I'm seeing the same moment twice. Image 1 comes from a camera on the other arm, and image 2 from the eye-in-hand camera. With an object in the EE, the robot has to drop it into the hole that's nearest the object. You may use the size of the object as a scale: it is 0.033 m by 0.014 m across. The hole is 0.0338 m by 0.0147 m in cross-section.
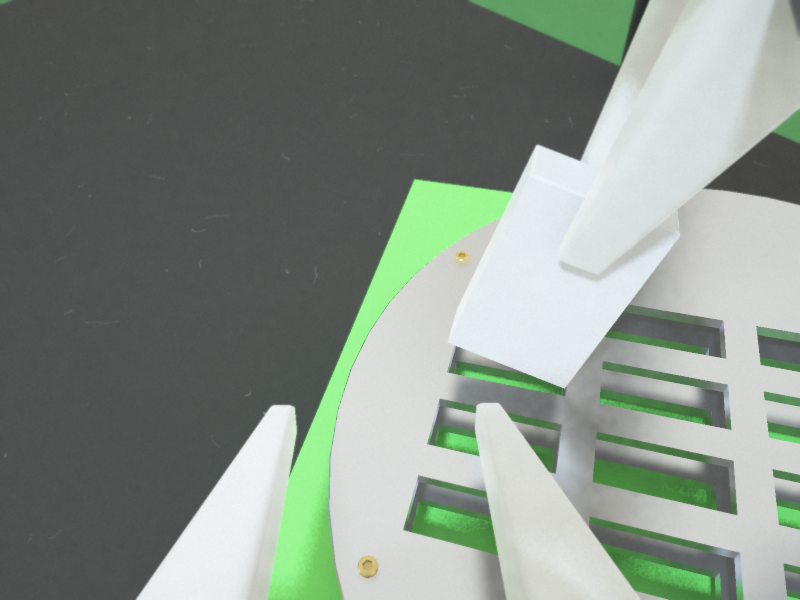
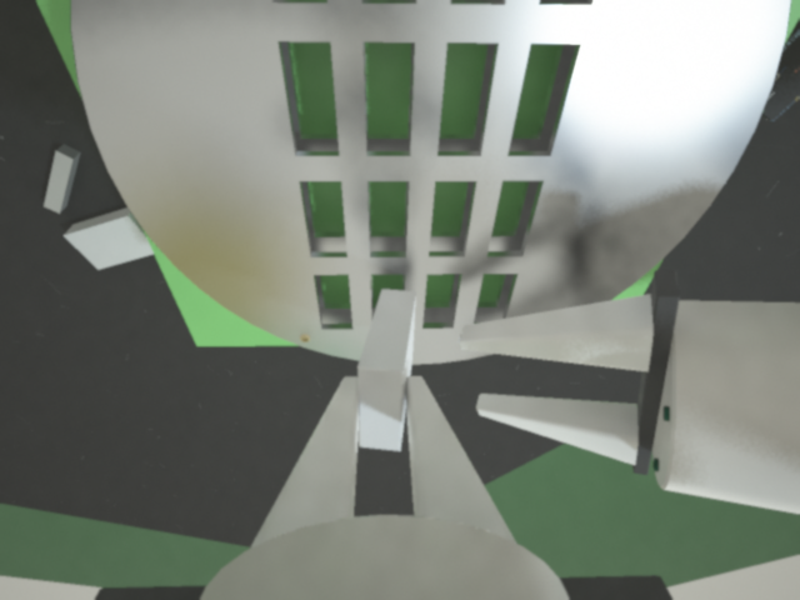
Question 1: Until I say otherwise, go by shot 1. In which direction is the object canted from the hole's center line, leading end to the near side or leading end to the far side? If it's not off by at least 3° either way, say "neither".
near side

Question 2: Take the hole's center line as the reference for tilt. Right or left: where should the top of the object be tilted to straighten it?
left

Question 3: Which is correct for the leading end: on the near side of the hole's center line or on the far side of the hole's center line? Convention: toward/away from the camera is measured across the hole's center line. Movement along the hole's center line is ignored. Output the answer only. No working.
near side
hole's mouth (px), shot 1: (509,363)
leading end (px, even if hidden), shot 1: (508,348)
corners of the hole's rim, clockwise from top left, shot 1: (457,333), (571,355), (565,396), (446,372)
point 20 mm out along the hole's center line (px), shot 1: (515,319)
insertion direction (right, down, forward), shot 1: [0.05, 0.66, 0.75]
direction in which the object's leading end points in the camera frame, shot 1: [-0.26, 0.68, 0.68]
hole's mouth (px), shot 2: (387,303)
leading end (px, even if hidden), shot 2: (397,324)
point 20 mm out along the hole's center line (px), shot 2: (388,337)
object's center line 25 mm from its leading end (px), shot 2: (391,358)
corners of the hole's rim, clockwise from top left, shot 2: (370,274), (405,274), (403,328), (372,329)
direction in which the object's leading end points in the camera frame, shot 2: [0.11, -0.46, 0.88]
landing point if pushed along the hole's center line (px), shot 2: (397,304)
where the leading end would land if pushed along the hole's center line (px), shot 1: (505,374)
